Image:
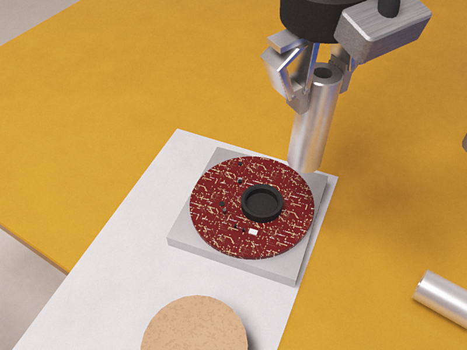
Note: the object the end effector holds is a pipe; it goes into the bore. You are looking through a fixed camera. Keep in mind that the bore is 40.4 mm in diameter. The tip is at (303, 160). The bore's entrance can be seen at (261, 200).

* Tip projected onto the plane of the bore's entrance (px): (296, 205)
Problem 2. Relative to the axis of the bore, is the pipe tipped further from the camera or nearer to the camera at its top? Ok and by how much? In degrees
Further, 3°
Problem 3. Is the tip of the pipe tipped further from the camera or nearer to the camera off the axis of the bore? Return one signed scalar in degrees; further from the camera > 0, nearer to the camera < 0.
-3
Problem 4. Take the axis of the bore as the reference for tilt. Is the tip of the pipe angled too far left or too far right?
Too far left
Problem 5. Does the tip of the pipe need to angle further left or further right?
Further right
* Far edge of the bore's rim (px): (263, 187)
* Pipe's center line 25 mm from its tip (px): (307, 143)
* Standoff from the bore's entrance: 82.7 mm
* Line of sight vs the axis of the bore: 37°
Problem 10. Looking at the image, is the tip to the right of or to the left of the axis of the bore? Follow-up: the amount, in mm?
Right, 43.3 mm
